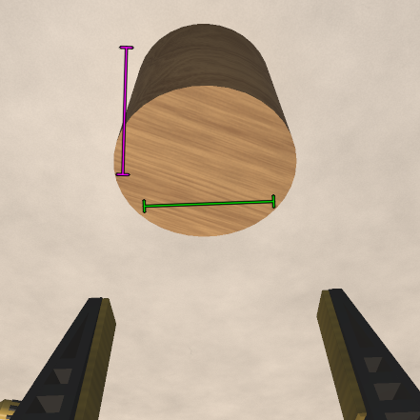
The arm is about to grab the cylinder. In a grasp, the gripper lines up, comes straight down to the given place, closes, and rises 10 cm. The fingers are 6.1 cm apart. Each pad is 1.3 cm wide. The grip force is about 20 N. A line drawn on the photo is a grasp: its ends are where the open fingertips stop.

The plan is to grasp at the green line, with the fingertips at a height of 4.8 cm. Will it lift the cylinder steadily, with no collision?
No
